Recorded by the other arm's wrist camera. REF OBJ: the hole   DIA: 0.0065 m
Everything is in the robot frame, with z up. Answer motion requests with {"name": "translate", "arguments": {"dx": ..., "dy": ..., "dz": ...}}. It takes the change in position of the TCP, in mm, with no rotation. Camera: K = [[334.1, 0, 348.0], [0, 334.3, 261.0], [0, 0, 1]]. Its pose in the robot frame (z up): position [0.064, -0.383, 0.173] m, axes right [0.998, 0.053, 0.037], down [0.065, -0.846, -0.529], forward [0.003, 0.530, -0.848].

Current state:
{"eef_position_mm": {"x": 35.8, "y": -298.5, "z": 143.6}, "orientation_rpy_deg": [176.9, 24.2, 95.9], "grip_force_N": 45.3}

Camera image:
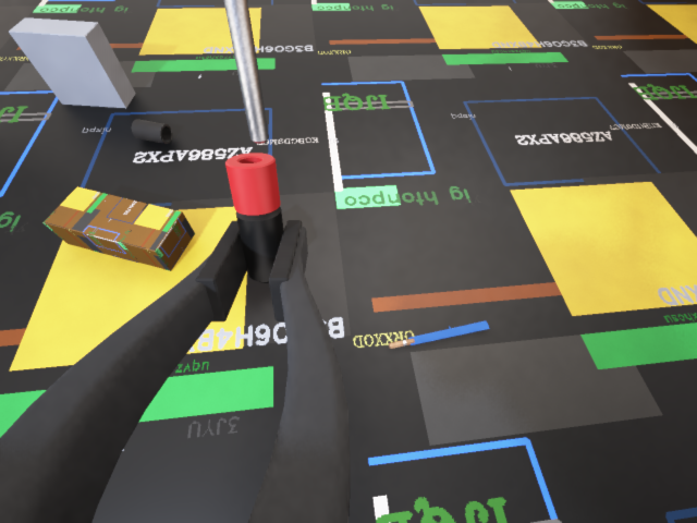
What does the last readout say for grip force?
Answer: 45.3 N
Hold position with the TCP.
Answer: {"name": "translate", "arguments": {"dx": 0.0, "dy": 0.0, "dz": 0.0}}
